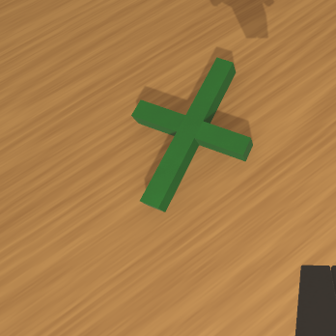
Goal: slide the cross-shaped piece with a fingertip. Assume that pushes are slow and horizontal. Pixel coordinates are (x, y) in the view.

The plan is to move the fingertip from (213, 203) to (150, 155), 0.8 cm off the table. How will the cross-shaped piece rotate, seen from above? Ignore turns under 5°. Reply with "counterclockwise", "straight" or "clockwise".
clockwise
